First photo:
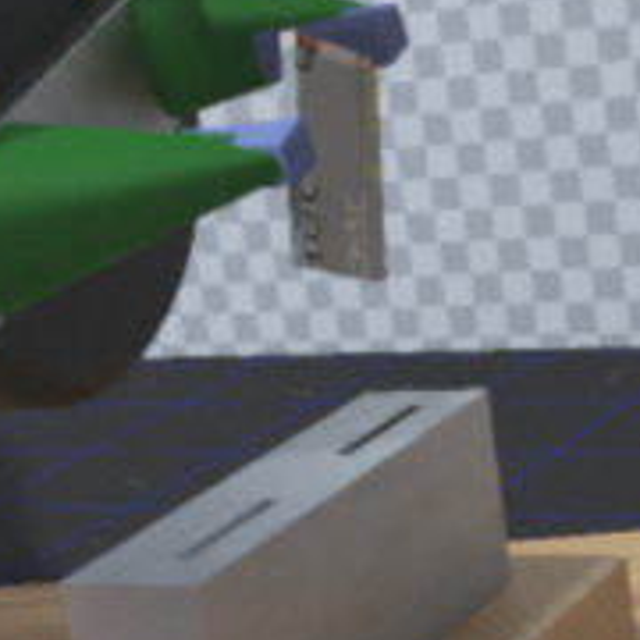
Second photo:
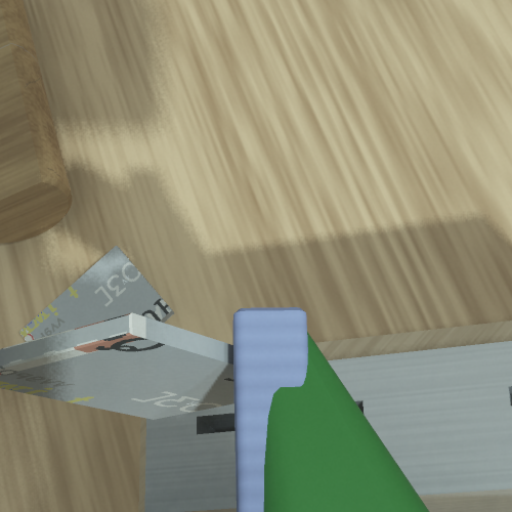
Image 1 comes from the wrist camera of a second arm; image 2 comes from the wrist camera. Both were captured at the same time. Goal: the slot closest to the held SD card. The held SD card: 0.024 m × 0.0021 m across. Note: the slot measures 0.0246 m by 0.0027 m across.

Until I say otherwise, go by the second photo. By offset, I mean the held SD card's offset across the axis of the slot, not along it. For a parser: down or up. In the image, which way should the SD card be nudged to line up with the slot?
up

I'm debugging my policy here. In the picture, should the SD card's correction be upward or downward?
Upward

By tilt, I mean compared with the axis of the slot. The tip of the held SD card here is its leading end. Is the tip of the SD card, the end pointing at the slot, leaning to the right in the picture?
Yes

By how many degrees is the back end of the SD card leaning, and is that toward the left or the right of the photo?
19°, toward the left.

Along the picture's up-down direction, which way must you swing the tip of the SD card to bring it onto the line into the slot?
Downward

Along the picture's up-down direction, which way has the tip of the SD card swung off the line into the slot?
Upward

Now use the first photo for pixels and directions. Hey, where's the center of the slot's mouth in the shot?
(380, 429)

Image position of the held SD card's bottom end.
(340, 273)

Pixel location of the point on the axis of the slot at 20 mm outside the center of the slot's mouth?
(360, 291)

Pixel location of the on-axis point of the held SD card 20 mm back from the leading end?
(334, 131)

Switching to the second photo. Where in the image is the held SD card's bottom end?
(229, 396)

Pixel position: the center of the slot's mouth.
(278, 417)

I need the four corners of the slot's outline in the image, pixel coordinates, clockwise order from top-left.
(196, 416), (362, 400), (364, 419), (196, 434)

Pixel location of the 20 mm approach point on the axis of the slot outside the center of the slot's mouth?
(237, 379)

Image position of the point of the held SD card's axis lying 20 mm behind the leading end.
(120, 368)

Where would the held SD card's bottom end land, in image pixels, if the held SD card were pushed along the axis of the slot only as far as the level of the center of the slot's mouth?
(277, 437)

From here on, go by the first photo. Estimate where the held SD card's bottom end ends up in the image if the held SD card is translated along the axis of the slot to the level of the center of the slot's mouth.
(363, 429)
